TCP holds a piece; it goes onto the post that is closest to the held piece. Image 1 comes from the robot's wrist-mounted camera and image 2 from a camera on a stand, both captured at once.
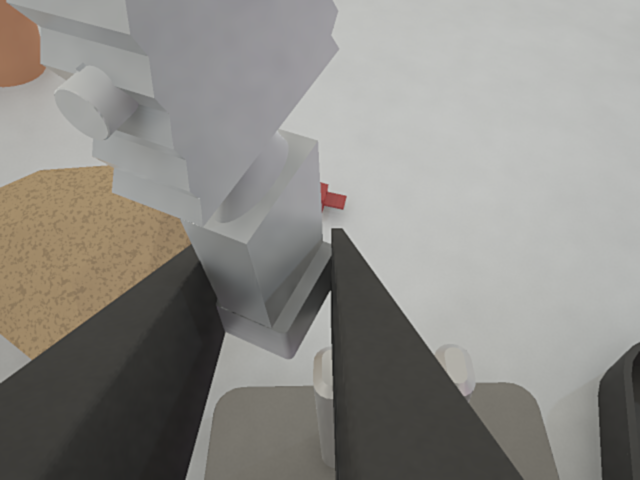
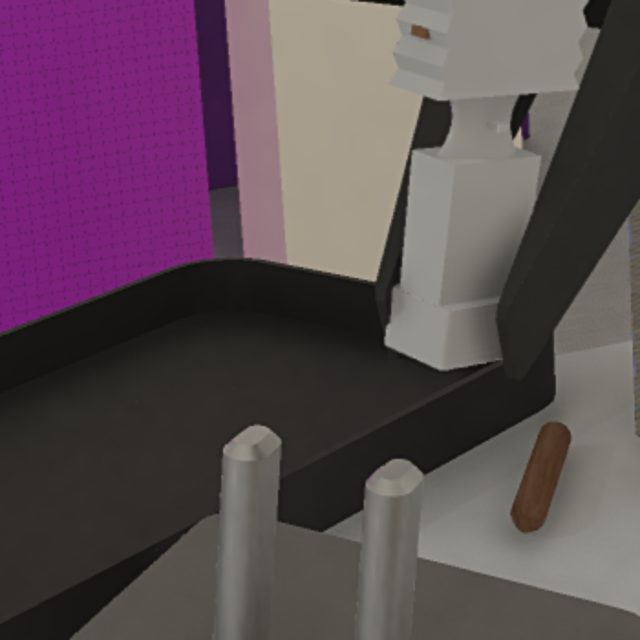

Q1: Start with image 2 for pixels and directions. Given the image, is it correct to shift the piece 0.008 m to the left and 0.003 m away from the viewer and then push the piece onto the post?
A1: No. Tilt the piece's rear end 2° to the left and 4° toward the viewer, pivoting on its leading end. Roll it 26° anticlockwise, as seen from its rear end. Then make that move, and guide it straight on.
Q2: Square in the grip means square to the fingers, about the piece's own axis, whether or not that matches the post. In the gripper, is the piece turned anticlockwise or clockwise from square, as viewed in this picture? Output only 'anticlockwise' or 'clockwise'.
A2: clockwise
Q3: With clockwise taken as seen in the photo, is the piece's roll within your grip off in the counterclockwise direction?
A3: No
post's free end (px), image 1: [331, 367]
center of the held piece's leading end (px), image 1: [281, 303]
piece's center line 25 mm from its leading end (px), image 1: [261, 217]
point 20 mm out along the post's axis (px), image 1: [328, 315]
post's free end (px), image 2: [395, 469]
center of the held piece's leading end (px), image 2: [453, 350]
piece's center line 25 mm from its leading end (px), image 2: [471, 202]
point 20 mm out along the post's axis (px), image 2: [403, 359]
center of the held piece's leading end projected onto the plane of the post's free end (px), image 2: [442, 481]
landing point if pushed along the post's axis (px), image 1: [292, 365]
